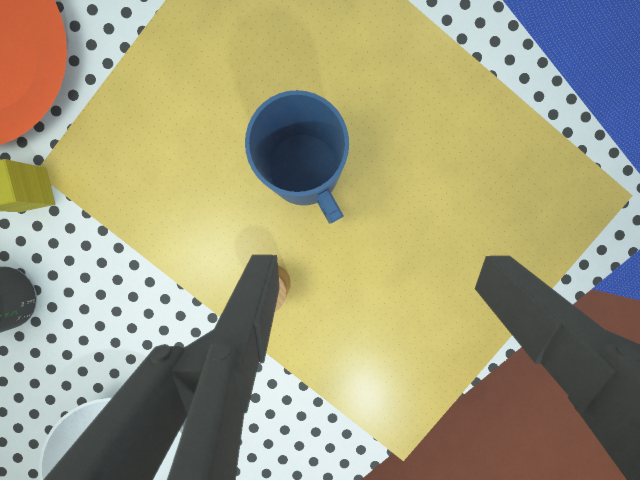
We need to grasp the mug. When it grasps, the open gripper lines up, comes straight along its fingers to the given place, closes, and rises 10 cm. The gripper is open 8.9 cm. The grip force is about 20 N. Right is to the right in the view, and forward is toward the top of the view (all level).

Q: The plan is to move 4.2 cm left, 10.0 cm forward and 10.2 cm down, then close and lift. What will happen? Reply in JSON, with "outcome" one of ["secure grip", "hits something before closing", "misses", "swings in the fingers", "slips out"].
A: {"outcome": "secure grip"}

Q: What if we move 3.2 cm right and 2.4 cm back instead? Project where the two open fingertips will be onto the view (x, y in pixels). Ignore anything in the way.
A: [351, 325] and [549, 325]

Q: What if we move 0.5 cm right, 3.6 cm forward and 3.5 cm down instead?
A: [296, 198] and [454, 199]
